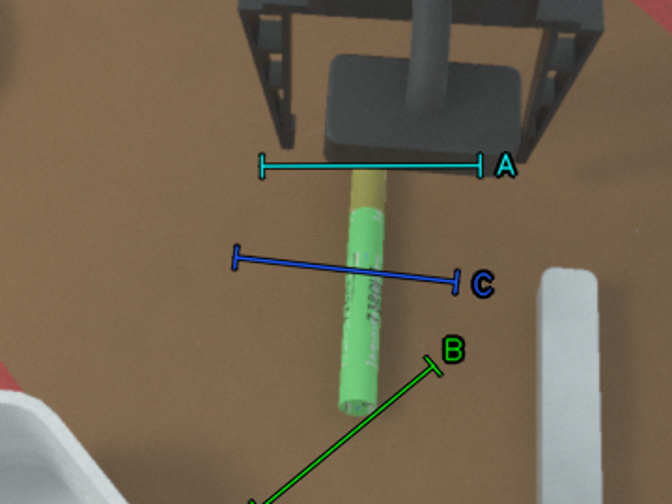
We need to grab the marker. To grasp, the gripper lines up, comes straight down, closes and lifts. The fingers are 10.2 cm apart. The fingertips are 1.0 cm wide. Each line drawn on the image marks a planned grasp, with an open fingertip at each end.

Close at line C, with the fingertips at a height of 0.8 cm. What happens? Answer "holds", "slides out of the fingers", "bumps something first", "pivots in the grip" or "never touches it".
holds
